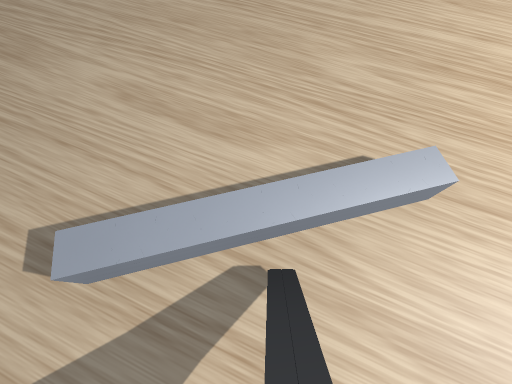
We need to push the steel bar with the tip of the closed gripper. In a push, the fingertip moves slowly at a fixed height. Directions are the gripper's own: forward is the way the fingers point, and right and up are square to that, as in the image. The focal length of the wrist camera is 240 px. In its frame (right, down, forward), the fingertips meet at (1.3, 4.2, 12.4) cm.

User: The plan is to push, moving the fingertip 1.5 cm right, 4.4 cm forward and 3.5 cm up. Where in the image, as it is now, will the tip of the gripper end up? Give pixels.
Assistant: (299, 177)

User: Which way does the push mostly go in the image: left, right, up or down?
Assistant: up

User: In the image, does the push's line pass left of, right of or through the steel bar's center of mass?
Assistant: Right of it

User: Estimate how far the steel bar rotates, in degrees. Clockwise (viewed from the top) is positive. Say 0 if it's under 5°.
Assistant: -15
